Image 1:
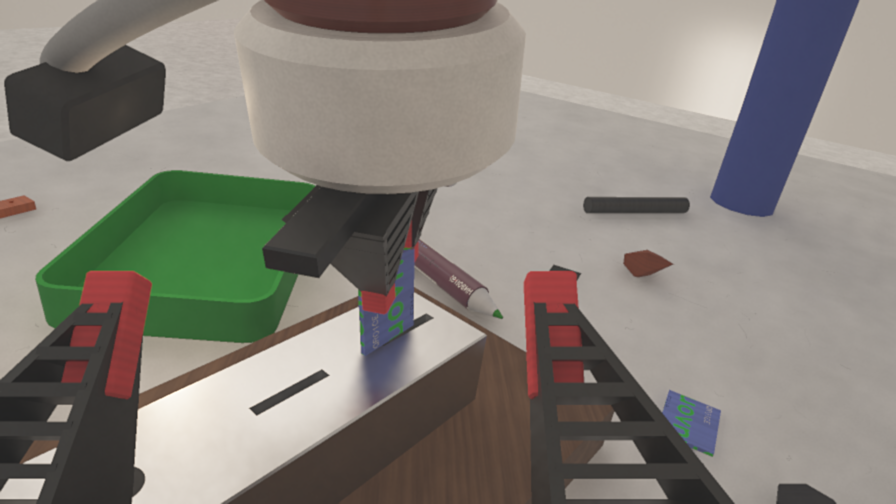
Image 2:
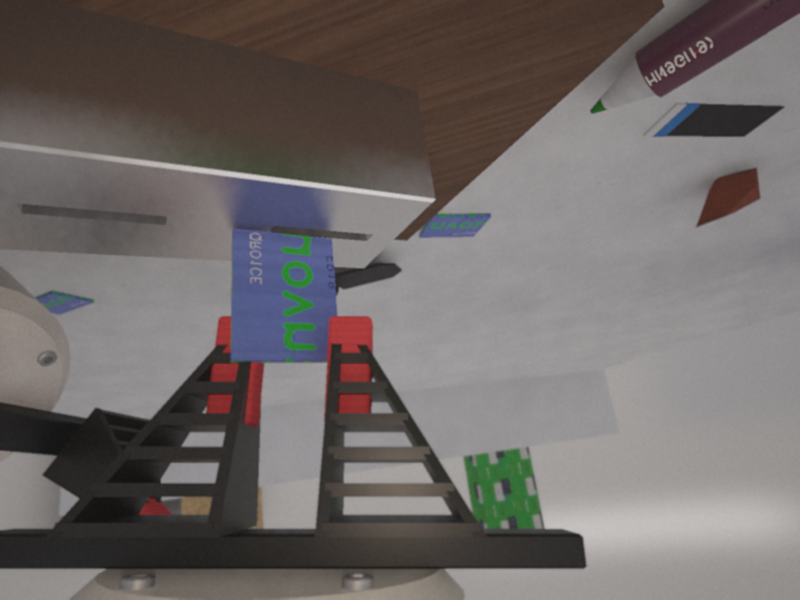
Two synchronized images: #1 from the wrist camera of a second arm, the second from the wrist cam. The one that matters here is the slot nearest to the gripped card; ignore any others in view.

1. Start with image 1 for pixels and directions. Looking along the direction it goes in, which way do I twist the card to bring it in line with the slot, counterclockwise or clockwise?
Twist it 2° clockwise.

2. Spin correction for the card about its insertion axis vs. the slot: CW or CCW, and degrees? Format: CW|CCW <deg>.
CW 2

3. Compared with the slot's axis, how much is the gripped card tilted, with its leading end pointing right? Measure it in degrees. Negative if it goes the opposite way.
+4

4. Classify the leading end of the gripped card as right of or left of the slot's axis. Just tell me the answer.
left

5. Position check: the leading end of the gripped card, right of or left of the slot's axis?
left

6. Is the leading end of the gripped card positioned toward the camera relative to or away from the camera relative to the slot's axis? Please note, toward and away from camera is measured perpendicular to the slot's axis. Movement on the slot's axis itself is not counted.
toward

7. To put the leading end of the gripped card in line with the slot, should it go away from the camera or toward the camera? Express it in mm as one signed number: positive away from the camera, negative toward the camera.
+8.0

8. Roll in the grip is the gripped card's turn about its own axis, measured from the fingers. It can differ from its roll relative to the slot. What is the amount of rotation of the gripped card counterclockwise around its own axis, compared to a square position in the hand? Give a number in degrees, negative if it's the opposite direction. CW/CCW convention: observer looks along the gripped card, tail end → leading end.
-24

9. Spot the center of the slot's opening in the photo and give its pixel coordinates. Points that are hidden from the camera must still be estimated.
[406, 328]

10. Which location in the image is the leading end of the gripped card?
[388, 339]

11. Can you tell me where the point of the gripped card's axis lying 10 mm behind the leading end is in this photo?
[387, 315]

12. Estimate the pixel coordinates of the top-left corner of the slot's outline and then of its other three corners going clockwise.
[375, 340], [426, 313], [434, 318], [383, 346]

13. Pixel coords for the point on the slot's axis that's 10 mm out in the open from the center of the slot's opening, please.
[408, 305]

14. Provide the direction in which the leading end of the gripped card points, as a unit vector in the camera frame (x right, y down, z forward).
[-0.04, 0.88, 0.47]

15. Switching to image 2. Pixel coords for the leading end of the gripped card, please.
[283, 235]

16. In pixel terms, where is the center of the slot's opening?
[323, 233]

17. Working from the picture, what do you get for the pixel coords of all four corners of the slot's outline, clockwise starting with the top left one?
[273, 225], [373, 234], [367, 241], [269, 233]

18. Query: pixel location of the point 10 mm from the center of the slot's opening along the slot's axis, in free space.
[326, 270]

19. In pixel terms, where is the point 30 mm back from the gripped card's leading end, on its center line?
[287, 353]

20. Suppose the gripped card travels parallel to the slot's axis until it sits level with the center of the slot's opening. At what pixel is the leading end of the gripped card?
[283, 232]

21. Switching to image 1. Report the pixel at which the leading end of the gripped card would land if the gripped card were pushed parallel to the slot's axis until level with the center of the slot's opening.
[388, 340]

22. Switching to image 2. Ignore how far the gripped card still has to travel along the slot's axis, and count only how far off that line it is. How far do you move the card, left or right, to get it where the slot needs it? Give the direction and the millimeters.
9.7 mm right
